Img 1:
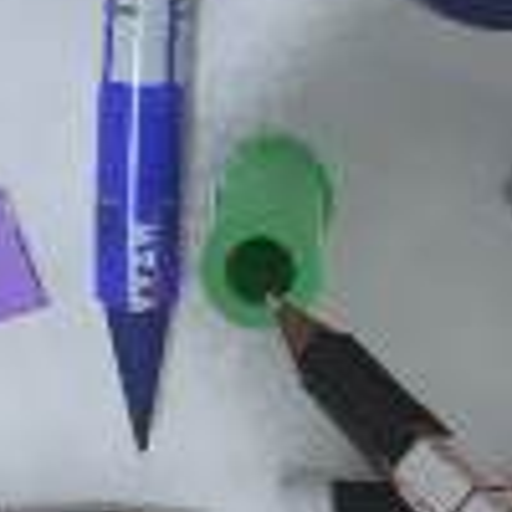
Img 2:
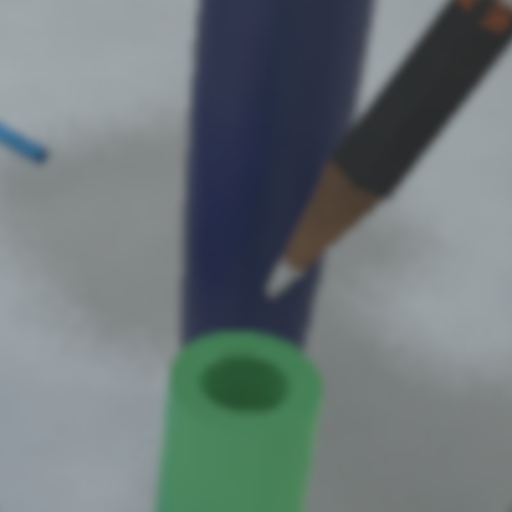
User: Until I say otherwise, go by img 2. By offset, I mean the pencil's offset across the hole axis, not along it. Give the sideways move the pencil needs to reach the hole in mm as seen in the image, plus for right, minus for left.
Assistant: -1.3 mm
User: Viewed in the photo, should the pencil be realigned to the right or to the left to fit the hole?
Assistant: Left
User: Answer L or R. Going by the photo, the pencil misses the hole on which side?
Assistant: R
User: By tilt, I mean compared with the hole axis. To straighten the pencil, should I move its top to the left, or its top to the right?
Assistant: Top to the left
